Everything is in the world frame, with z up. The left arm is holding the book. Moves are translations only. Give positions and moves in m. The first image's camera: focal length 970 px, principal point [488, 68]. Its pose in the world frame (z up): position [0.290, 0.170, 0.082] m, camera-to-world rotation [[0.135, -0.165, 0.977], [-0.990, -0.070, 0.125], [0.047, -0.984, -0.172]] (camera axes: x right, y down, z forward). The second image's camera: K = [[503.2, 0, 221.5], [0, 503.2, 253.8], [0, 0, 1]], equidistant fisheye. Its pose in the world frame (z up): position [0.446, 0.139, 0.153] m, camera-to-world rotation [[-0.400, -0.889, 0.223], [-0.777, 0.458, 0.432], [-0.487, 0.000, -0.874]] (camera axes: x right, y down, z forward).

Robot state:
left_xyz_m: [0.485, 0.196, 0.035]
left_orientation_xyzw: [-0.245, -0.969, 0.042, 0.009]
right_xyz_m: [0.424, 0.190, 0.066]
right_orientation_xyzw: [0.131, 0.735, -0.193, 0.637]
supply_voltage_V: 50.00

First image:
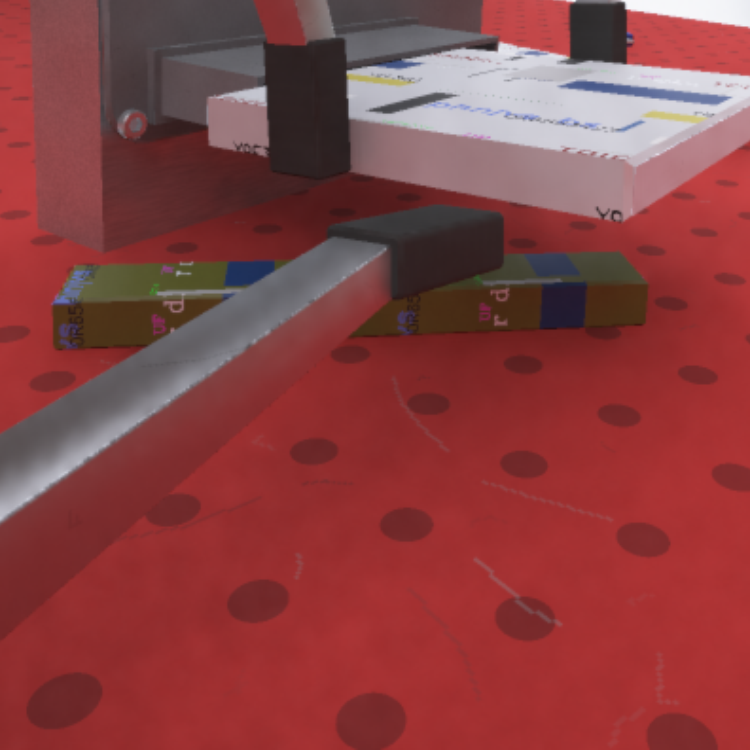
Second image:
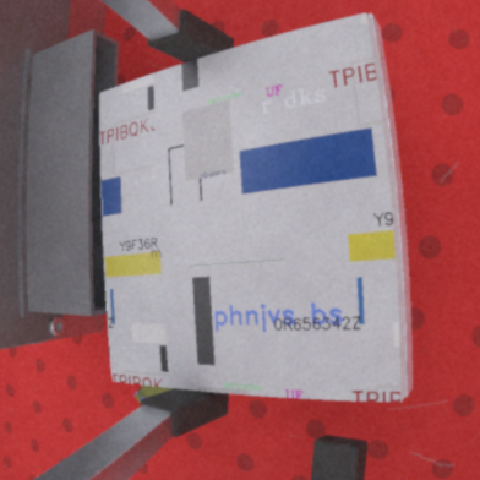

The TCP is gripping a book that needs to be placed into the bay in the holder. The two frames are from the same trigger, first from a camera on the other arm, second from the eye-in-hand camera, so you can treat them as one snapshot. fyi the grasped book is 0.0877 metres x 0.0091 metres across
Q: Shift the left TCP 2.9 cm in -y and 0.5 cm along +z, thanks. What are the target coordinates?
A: [0.485, 0.167, 0.040]
